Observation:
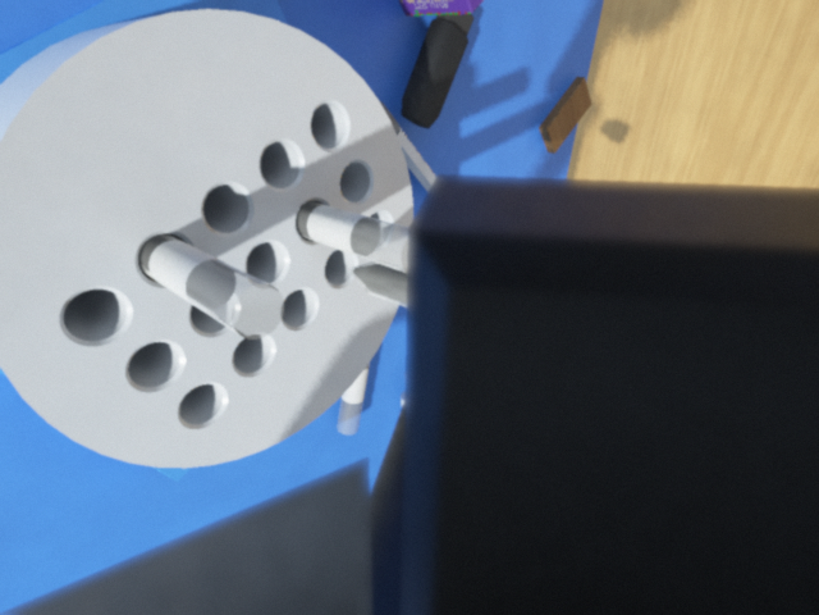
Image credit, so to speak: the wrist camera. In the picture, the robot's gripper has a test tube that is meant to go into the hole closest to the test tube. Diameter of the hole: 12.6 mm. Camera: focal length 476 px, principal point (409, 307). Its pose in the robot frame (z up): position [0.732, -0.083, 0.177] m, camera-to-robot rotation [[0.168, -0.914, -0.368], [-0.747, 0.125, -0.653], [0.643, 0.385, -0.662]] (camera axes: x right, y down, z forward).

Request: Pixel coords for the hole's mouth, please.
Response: (341, 268)

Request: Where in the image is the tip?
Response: (354, 270)

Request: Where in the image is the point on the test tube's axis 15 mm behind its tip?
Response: (388, 281)

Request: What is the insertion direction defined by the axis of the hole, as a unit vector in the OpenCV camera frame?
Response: [-0.73, -0.30, 0.62]

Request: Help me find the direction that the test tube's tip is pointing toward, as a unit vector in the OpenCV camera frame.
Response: [-0.76, -0.26, 0.60]

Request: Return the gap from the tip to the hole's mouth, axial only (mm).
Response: 6 mm

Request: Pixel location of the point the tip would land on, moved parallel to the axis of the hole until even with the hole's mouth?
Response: (341, 265)

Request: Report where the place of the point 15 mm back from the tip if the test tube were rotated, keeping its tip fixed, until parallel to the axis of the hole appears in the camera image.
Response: (386, 282)

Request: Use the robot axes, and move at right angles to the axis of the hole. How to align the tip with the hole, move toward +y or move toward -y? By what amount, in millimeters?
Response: 0 mm

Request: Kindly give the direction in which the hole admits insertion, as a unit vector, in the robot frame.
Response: [-0.08, 0.10, -0.99]

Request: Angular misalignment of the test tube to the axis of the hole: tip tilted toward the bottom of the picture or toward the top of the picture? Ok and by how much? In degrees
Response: down, 2 degrees

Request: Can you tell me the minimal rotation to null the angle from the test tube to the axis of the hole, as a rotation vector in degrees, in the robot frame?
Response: [-2, -2, 0]

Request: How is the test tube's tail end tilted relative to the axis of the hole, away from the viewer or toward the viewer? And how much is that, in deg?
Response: away, 1 degree

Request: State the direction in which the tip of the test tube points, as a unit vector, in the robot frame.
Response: [-0.11, 0.14, -0.98]
